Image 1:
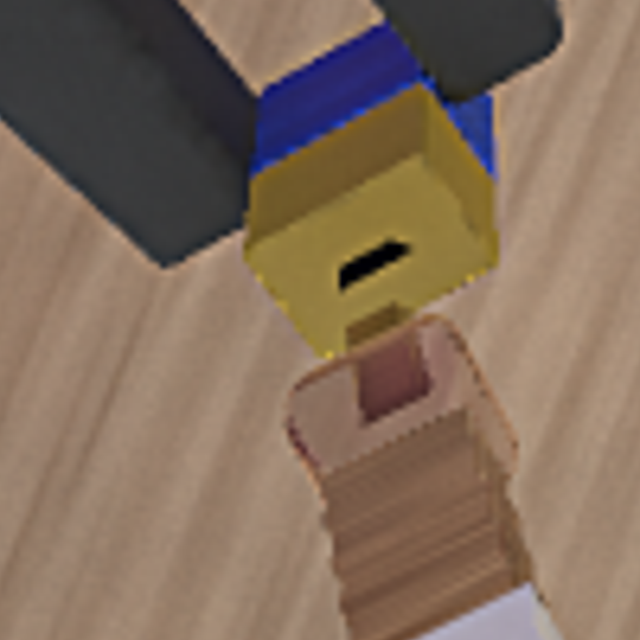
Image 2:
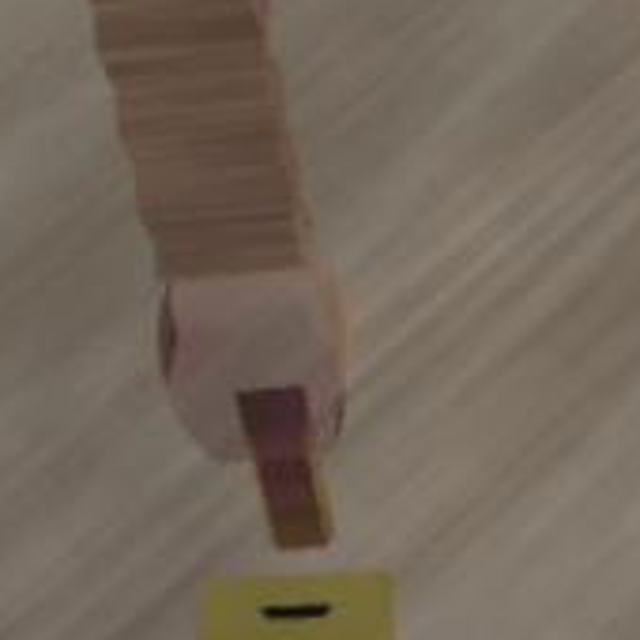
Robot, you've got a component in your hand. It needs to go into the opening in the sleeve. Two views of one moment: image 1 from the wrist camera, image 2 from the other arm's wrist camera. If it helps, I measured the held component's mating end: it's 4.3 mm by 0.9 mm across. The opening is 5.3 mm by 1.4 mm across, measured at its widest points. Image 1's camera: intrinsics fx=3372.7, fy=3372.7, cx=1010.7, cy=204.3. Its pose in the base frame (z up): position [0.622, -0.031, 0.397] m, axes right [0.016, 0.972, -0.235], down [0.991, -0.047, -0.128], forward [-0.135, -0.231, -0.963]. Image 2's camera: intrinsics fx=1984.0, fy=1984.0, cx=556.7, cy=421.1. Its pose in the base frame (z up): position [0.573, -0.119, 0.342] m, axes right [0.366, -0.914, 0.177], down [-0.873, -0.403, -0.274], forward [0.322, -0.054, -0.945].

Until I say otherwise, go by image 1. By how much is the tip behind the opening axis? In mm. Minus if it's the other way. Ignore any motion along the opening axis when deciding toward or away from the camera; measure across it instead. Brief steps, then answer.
Image 1: tip at x=374, y=319, opening at x=371, y=261
Image 2: tip at x=303, y=544, opening at x=296, y=612
Let g be the gap along the axis, d the offset away from image 1's camera, and s the offset to the right in image 1
s ≈ 0.3 mm
In image 1 it looks 3.4 mm out along the axis: 0.47 g + 0.88 d = 3.4
In image 2 it looks 4.4 mm out along the axis: 0.78 g + 0.52 d + 0.35 s = 4.4
Solving: g = 4.6 mm, d = 1.4 mm
So: +1.4

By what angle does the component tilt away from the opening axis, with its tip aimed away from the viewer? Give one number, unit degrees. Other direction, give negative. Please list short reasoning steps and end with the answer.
Tip at x=374, y=319
30 mm back along its center line: x=428, y=544
If it were straight, that would be at x=365, y=604
The difference has a component of 56.5 px toward the viewer
At about 16.5 px/mm, that's 56.5 / 16.5 = 3.4 mm
Its tail end leans asin(3.4 / 30) = 7° that way, so its tip points away from the viewer
So: +7

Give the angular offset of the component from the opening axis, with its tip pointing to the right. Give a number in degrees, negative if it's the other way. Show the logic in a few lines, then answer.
Tip at x=374, y=319
30 mm back along its center line: x=428, y=544
If it were straight, that would be at x=365, y=604
The difference has a component of 60.8 px to the right
At about 19.9 px/mm, that's 60.8 / 19.9 = 3.1 mm
Its tail end leans asin(3.1 / 30) = 6° that way, so its tip points to the left
So: -6

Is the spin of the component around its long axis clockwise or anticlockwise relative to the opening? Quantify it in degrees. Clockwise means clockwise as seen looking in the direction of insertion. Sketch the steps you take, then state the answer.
Across its tip, its midline runs from x=342, y=335 to x=406, y=304
Matched to the opening, that would run from x=344, y=338 to x=404, y=301
So it's rolled about 6° clockwise
So: clockwise, 6 degrees
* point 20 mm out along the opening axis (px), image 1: x=365, y=433
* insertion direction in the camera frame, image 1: [-0.15, -0.45, 0.88]
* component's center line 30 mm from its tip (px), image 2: x=210, y=139
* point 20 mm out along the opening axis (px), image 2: x=286, y=352
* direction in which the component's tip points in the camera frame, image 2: [0.10, 0.80, 0.59]
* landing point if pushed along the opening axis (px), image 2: x=304, y=598
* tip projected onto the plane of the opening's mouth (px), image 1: x=375, y=284
